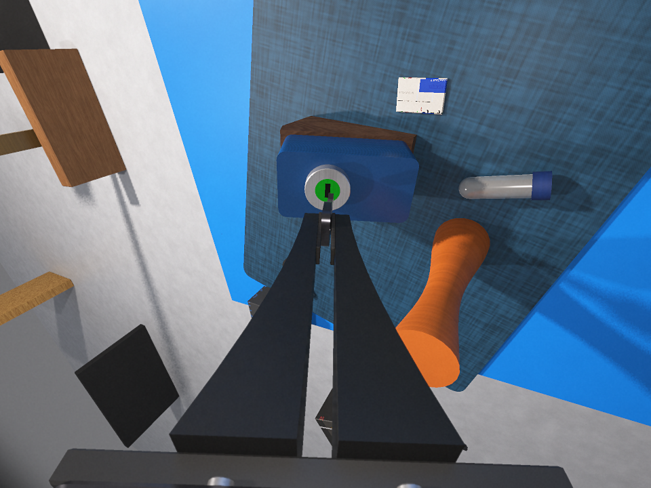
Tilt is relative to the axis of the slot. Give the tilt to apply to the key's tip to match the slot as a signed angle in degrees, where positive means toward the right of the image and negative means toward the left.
-3.3°

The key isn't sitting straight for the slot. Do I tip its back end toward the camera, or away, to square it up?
Away

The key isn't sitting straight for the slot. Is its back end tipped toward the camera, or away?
Toward

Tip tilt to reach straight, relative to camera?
3.1° toward the camera.

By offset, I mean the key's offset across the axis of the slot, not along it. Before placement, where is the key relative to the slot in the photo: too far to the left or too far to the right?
It's too far to the right.

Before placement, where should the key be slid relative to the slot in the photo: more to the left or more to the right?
It should be slid more to the left.
